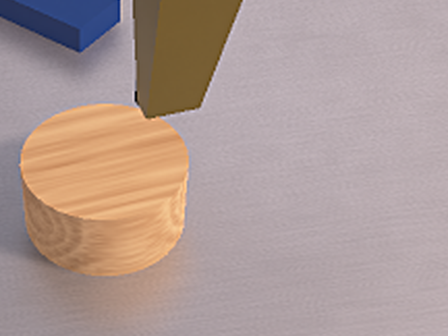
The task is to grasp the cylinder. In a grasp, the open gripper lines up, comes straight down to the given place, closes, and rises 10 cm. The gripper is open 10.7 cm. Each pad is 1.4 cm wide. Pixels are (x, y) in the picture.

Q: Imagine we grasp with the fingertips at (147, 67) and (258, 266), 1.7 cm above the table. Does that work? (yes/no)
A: no
